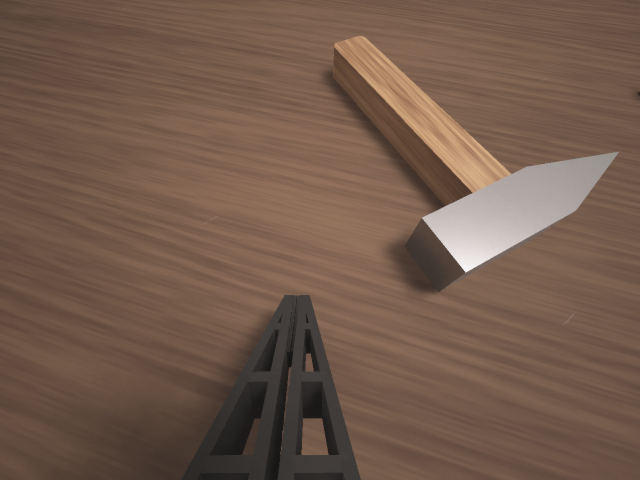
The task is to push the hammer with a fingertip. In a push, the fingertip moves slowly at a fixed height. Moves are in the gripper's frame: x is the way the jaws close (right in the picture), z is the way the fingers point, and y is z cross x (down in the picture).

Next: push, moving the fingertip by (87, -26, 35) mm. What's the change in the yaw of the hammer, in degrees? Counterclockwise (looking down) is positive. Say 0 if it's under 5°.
0

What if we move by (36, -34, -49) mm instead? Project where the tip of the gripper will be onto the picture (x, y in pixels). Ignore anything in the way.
(436, 323)

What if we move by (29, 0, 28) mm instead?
(356, 267)

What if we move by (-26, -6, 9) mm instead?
(240, 279)

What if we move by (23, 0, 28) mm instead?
(345, 267)
